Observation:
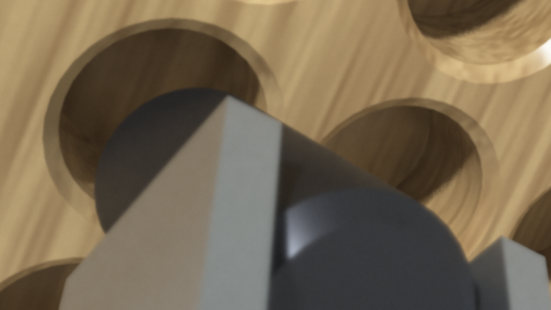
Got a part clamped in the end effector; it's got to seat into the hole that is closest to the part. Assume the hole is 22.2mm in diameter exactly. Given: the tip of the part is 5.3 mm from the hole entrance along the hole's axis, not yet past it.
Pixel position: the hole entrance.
(167, 132)

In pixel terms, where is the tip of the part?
(188, 179)

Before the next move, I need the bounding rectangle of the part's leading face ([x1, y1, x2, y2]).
[110, 103, 261, 254]

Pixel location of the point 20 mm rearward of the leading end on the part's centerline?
(246, 234)

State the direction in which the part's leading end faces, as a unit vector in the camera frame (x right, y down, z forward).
[-0.40, -0.12, 0.91]

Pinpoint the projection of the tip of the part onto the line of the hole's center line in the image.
(175, 153)

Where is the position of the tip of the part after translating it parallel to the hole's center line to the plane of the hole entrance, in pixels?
(180, 157)

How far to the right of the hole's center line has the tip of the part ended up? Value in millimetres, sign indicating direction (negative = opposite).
0.4

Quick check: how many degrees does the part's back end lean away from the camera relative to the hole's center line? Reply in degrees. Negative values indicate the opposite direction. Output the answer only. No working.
-10

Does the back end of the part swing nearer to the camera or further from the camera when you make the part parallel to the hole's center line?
Further

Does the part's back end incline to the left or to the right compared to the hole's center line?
Right

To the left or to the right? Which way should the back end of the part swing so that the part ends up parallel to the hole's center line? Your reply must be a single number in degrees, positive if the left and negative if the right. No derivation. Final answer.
9

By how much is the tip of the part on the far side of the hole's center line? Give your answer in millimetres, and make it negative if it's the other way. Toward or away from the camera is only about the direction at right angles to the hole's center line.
3.3
